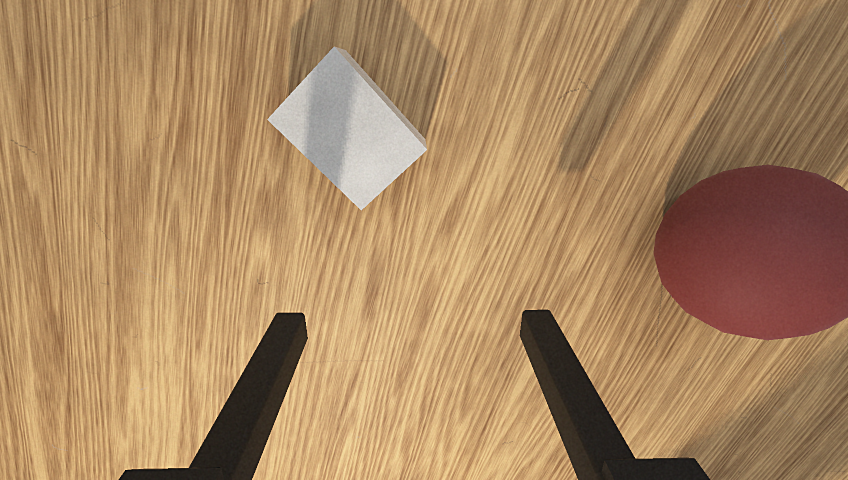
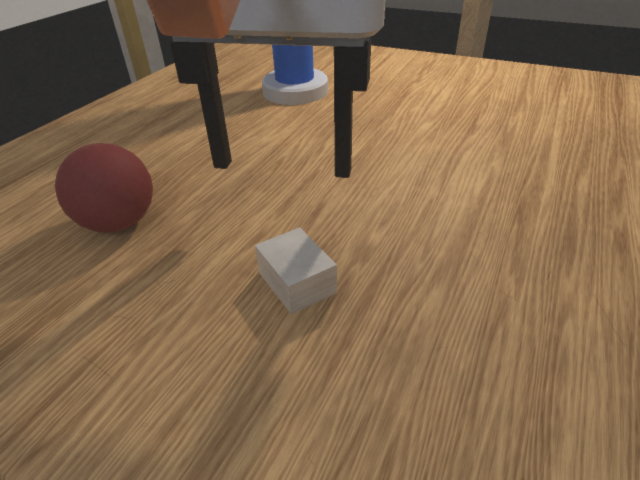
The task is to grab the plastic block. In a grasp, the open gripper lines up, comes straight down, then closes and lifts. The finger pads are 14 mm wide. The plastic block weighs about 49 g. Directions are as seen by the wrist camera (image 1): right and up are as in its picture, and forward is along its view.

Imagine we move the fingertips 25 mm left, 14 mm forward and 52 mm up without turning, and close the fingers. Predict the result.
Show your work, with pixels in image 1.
Open fingertips: (259, 201) and (456, 201)
Their height above the table: 19 mm
Way in: clear.
The fingers overlap it by 9 mm from their tips.
They only catch its edge, so the first finger pushes it aside.
Answer: A finger catches its edge, and pushes it aside.

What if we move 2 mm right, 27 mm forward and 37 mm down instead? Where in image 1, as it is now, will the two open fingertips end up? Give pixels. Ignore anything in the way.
(327, 389) and (510, 386)

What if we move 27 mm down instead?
(307, 391) and (520, 388)

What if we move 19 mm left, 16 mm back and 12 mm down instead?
(242, 366) and (479, 363)
